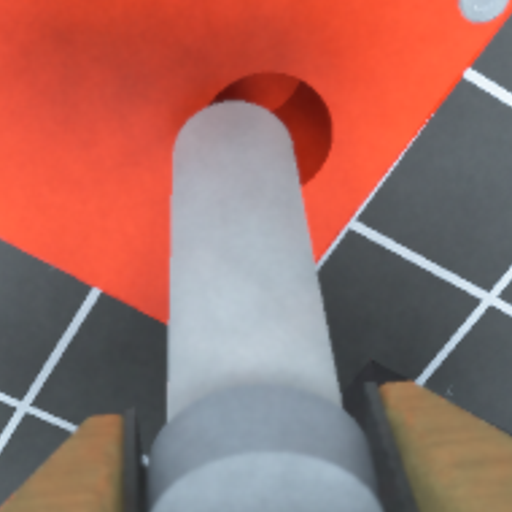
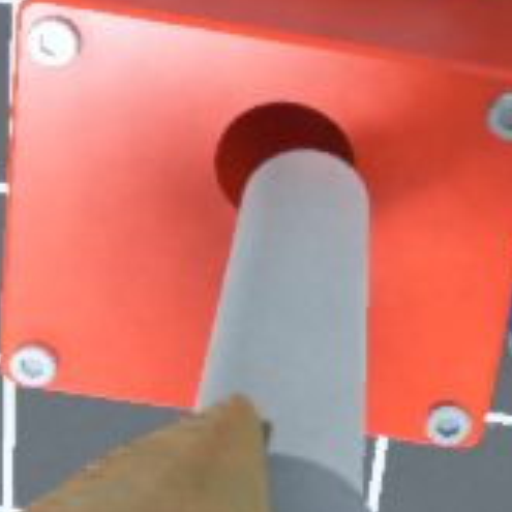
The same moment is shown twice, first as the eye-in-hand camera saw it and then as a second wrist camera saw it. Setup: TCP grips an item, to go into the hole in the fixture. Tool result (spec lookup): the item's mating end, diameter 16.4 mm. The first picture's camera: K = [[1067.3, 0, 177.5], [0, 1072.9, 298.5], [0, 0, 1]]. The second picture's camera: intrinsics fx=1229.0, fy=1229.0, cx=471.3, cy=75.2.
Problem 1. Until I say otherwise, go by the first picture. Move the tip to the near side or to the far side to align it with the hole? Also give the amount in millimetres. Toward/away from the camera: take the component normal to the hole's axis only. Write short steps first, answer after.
The first picture: tip at [232, 154], hole at [265, 137]
The second picture: tip at [306, 203], hole at [285, 166]
Let g be the gap along the axis, d the offset away from the first picture's camera, and s the offset to the right in the first picture
s ≈ -4.9 mm
In the first picture it looks 1.0 mm out along the axis: 0.39 g + 0.92 d + 0.04 s = 1.0
In the second picture it looks 3.9 mm out along the axis: 0.44 g - 0.73 d - 0.53 s = 3.9
Solving: g = 3.0 mm, d = 0.0 mm
Final answer: 0.0 mm
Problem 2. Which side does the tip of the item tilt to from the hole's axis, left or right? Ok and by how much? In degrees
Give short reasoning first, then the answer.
Tip at [232, 154]
50 mm back along its center line: [251, 382]
If it were straight, that would be at [270, 361]
The difference has a component of 23.1 px left
At about 10.3 px/mm, that's 23.1 / 10.3 = 2.2 mm
Its back end leans asin(2.2 / 50) = 3° that way, so its tip points right
Final answer: Right, 3°
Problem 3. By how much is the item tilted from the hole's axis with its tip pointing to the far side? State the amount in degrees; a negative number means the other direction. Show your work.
If it were straight, the item would be seen about 24° from end-on
It's seen about 26° from end-on
Its back end leans 26 - 24 = 2° to the far side, so its tip points to the near side
Final answer: -2
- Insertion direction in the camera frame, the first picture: [-0.03, -0.51, 0.86]
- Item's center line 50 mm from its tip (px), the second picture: [276, 451]
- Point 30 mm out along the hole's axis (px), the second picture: [248, 282]
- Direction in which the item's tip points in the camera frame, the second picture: [-0.07, -0.37, 0.93]
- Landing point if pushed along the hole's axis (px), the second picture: [308, 193]
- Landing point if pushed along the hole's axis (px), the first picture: [231, 146]
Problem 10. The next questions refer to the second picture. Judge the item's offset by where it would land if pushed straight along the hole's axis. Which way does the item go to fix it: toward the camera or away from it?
Toward the camera, 2.9 mm.
